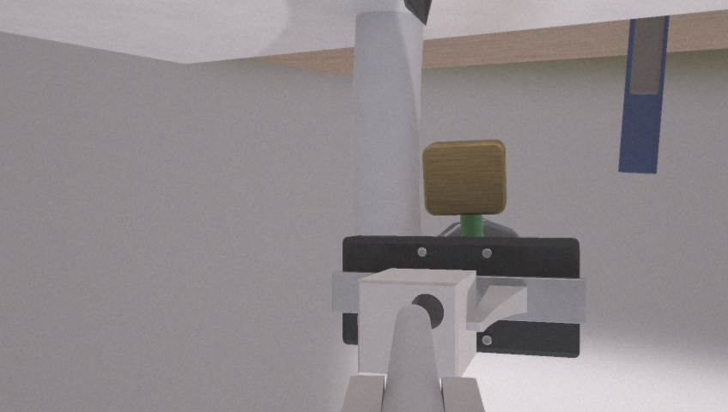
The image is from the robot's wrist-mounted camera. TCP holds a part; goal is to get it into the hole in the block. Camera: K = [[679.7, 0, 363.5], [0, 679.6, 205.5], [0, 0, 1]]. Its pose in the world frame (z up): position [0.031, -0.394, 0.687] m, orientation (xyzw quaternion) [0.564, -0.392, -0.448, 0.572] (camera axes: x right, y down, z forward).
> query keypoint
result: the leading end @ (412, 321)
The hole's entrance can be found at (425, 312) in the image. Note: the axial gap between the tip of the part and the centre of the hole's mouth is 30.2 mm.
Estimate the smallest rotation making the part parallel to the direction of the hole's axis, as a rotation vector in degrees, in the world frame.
[1, -1, 12]
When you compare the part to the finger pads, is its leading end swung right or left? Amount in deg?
0.0°
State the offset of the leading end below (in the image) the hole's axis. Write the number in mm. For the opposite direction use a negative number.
-1.5
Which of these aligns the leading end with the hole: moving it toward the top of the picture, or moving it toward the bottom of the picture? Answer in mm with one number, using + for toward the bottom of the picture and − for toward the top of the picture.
+1.5
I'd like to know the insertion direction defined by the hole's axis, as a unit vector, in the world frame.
[-0.83, -0.55, 0.04]
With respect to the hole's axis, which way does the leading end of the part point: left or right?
left
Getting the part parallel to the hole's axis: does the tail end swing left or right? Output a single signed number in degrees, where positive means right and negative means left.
-12.5
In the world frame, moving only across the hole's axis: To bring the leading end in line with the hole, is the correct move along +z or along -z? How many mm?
+z, 1.6 mm
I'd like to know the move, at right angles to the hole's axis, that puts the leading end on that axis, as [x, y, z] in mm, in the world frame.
[-0.9, 1.5, 1.6]
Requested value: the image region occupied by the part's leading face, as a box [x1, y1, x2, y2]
[395, 304, 430, 338]
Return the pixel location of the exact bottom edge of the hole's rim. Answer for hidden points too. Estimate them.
(425, 330)
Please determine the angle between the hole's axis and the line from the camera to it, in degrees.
14.3°
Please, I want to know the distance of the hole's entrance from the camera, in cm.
25.1 cm
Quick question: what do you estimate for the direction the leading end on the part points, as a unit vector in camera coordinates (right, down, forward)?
[0.07, 0.00, 1.00]
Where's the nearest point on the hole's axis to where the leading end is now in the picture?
(407, 325)
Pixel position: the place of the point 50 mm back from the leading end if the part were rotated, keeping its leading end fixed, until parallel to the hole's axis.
(369, 353)
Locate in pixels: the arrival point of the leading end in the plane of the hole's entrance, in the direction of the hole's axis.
(430, 308)
